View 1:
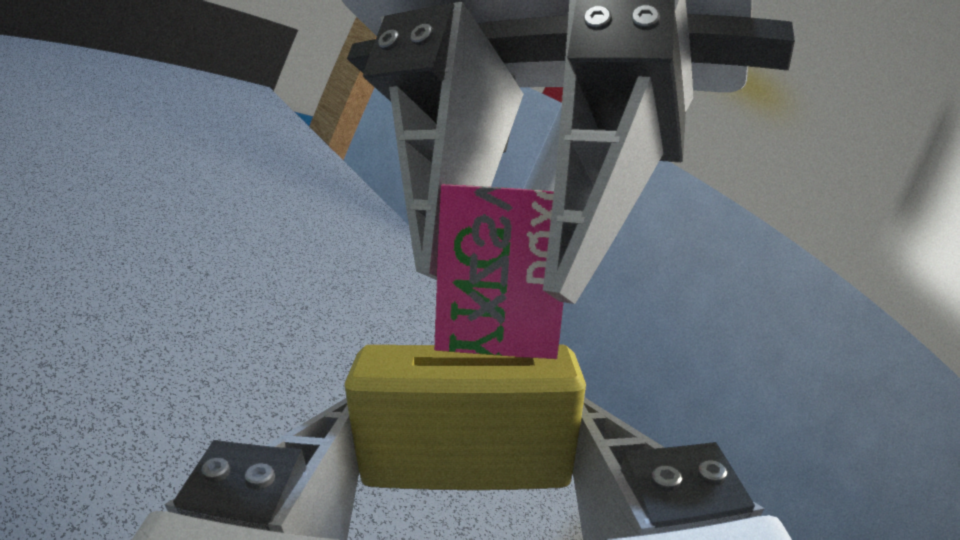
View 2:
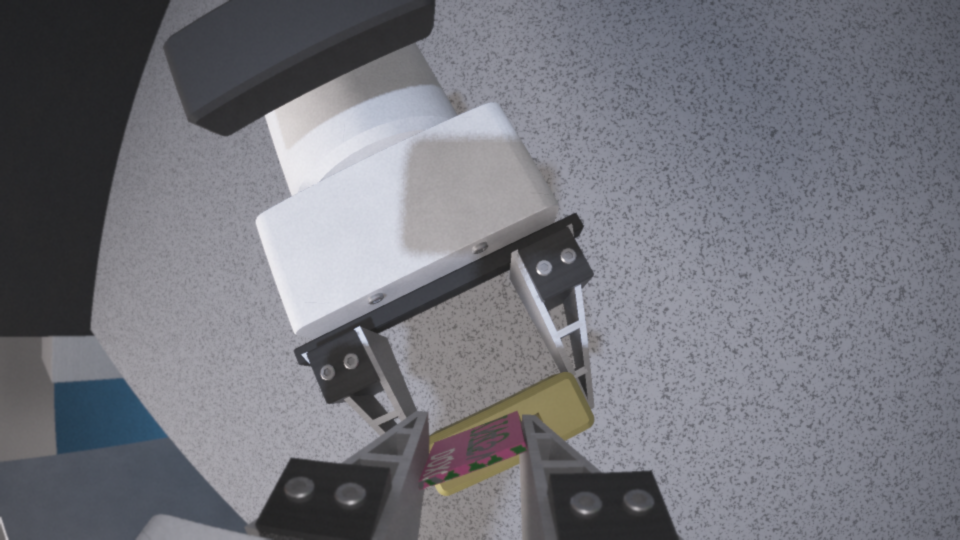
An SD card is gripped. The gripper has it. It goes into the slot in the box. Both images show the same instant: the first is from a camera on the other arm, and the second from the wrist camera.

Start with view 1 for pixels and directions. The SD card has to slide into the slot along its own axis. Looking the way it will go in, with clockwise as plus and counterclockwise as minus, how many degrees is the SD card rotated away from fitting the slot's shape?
+4°
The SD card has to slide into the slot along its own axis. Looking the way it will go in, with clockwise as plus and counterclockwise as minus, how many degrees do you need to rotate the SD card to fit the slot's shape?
-4°
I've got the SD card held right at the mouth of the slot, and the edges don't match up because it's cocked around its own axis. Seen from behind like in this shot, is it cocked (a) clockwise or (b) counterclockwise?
a
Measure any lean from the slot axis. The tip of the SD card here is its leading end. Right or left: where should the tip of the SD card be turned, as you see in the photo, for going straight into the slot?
right
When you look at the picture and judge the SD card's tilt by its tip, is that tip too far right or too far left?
The tip is too far left.
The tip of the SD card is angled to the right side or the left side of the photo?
It is angled to the left side.
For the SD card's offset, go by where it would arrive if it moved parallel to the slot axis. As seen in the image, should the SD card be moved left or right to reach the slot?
Left
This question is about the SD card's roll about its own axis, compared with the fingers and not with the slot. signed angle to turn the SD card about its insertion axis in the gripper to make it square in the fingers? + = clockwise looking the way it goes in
+24°
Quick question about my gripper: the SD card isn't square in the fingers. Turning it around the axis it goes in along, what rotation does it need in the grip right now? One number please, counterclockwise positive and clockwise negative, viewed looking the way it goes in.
-24°
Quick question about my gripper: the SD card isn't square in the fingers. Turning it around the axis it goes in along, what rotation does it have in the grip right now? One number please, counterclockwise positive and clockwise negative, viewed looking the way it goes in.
24°
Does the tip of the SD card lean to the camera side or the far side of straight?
It leans to the camera side, by 8°.
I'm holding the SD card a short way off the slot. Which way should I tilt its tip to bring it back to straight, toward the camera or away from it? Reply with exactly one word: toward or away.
away
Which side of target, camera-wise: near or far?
Near.
